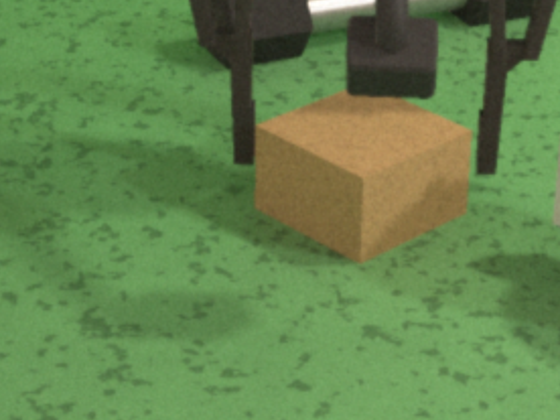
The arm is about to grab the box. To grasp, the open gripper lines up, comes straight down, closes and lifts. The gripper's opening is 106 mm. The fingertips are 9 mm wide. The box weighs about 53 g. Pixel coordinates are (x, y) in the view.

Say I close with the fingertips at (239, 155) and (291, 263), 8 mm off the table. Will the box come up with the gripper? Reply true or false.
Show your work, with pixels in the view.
Way in: clear.
The fingers overlap it by 35 mm from their tips.
They meet a corner or a slope.
That's too steep for friction to hold.
Answer: false
